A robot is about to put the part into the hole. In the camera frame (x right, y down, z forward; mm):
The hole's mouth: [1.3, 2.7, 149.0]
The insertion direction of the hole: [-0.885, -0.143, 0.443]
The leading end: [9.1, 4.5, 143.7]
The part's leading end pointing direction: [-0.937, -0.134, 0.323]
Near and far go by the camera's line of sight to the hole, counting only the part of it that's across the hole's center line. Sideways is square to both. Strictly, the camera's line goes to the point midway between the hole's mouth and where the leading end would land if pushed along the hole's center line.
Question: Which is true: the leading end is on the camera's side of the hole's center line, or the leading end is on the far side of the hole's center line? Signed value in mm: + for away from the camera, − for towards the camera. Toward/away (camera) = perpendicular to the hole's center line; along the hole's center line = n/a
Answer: -1
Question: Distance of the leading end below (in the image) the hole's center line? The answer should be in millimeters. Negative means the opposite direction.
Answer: 0
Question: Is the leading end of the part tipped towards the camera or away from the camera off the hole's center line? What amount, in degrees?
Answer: Towards, 7°
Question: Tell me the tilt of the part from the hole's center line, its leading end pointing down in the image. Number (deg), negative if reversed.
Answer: 1
